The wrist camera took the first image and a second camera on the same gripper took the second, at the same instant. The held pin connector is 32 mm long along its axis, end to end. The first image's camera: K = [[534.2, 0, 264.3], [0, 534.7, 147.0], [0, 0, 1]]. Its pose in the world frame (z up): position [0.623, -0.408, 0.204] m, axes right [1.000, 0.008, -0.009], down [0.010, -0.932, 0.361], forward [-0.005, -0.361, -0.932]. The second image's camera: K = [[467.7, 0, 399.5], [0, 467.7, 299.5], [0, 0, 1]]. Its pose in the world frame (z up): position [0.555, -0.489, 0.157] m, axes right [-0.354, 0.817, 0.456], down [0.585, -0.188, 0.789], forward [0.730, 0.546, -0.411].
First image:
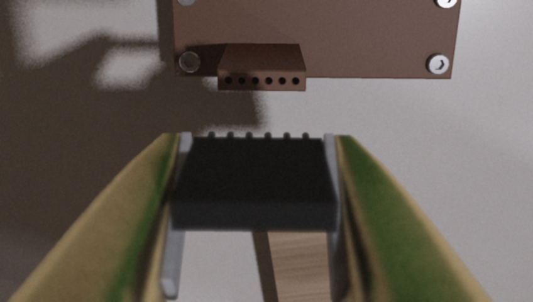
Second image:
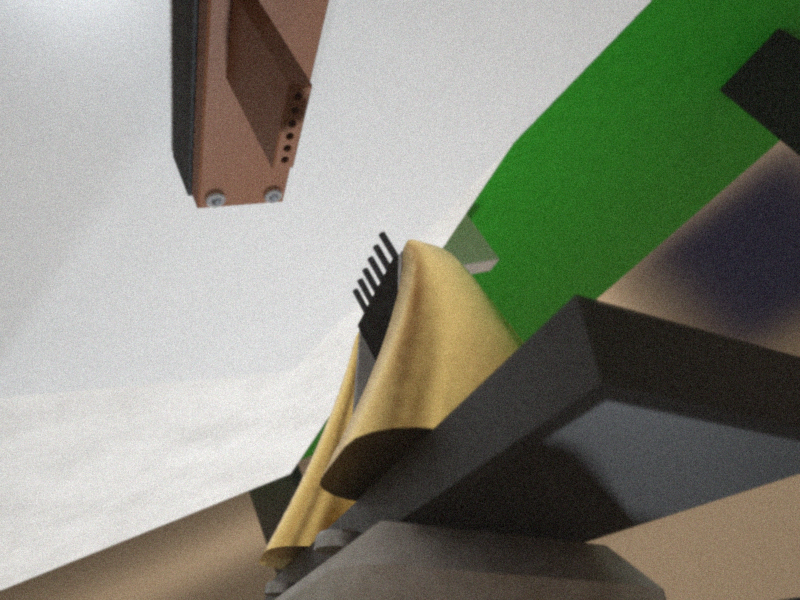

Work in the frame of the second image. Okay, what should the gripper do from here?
It's lined up and straight, so push it straight in.
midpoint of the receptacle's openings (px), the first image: [261, 80]
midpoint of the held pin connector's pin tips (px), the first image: [258, 135]
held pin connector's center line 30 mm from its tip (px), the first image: [254, 211]
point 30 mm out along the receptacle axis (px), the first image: [259, 116]
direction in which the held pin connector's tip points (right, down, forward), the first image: [0.01, -0.36, 0.93]
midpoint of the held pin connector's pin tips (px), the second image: [367, 264]
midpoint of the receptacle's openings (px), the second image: [291, 130]
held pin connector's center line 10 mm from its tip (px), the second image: [390, 303]
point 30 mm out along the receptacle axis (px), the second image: [342, 221]
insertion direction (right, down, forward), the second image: [-0.46, -0.79, 0.41]
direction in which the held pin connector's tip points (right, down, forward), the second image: [-0.46, -0.79, 0.41]
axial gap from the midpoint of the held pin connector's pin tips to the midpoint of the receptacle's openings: 42 mm
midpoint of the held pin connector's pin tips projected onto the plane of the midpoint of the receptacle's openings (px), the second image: [292, 130]
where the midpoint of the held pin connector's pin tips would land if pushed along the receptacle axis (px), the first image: [261, 80]
